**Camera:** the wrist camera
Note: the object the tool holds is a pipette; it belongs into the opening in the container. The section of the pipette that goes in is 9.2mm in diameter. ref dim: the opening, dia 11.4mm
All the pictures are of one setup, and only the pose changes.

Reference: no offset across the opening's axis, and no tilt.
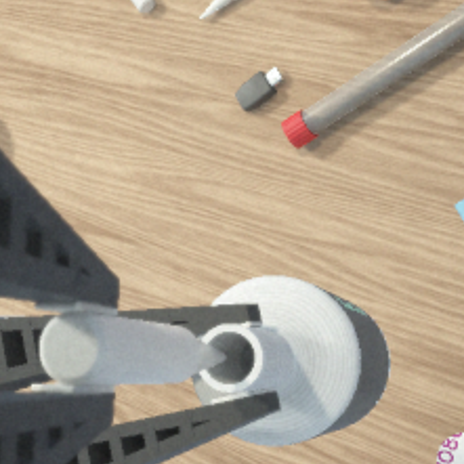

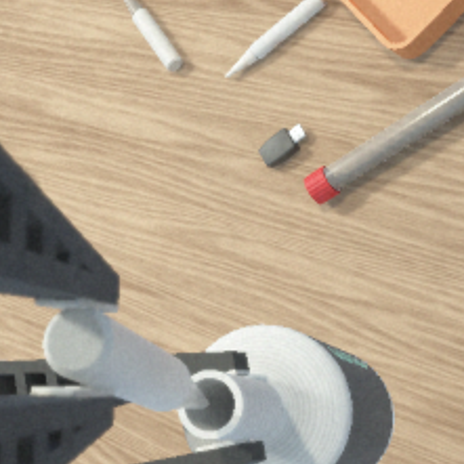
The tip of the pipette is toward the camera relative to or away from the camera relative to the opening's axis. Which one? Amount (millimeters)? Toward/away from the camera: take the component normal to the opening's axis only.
0.0 mm
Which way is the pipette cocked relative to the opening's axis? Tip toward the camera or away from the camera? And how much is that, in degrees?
away, 6°
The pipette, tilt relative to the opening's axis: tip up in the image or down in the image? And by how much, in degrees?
down, 5°
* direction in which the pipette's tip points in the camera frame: [0.34, 0.17, 0.93]

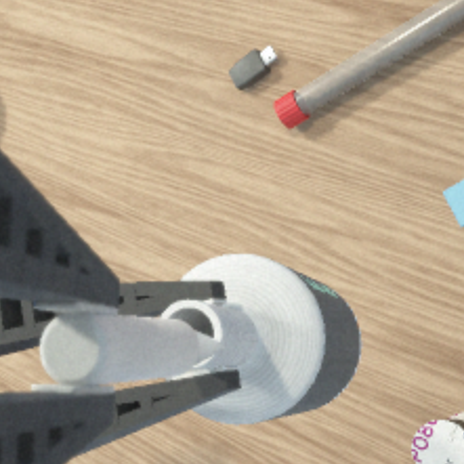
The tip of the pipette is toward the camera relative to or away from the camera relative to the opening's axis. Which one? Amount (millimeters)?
toward, 7.6 mm
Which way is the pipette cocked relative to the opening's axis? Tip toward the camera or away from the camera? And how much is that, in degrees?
0°
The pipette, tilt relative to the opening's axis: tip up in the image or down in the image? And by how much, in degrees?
up, 1°
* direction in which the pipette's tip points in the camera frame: [0.39, 0.00, 0.92]

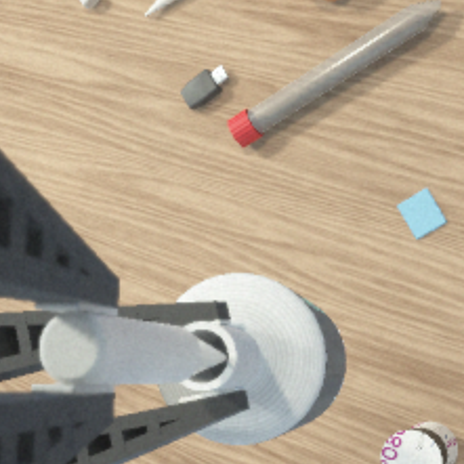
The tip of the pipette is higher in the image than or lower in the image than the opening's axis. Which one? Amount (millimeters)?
lower, 0.3 mm
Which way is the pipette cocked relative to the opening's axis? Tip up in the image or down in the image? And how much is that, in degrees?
0°
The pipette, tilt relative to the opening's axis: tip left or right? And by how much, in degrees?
right, 4°
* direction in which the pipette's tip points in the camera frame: [0.40, 0.03, 0.92]

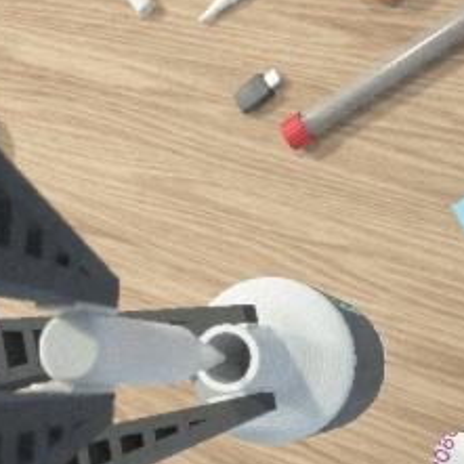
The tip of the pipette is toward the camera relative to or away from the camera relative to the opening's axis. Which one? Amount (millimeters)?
toward, 1.7 mm
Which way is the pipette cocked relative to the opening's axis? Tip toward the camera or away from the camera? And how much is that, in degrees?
0°
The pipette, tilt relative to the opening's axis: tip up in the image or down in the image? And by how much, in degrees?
0°
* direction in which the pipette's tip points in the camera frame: [0.40, 0.03, 0.92]

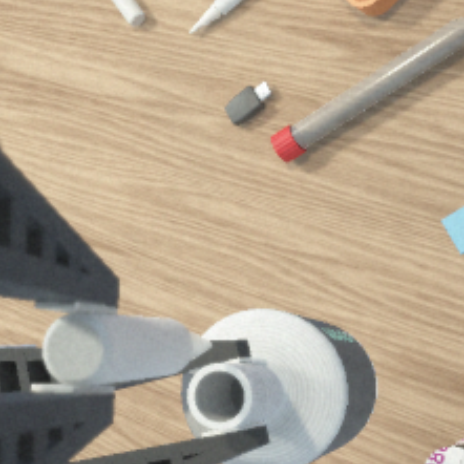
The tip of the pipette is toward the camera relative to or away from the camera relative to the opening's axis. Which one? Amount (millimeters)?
toward, 0.4 mm
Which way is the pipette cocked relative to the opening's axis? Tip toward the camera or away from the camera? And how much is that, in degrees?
away, 2°
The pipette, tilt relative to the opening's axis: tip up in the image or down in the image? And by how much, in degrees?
up, 2°
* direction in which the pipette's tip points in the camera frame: [0.35, -0.01, 0.94]

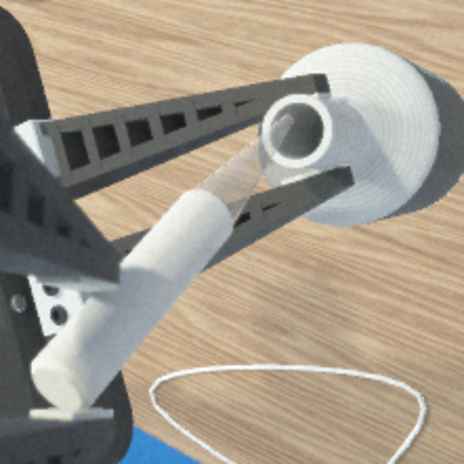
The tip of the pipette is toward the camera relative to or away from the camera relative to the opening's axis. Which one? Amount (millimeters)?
toward, 4.2 mm
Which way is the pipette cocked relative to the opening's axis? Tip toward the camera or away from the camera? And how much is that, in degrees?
toward, 7°
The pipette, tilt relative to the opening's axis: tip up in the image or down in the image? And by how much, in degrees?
up, 34°
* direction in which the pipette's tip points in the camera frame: [0.55, -0.65, 0.53]

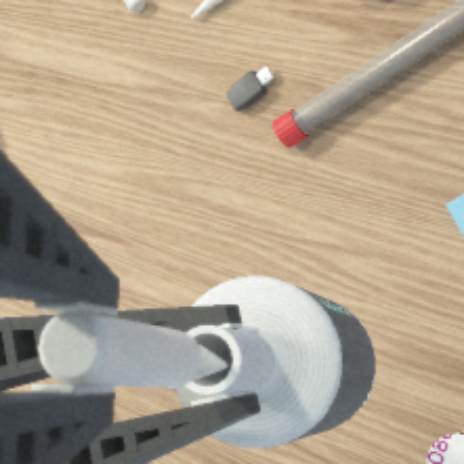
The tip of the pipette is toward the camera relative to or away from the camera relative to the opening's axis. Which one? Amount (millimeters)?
toward, 4.0 mm
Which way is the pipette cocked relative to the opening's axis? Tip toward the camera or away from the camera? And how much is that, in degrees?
0°
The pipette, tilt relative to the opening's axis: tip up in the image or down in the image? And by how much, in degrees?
down, 1°
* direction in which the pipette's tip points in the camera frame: [0.40, 0.05, 0.92]
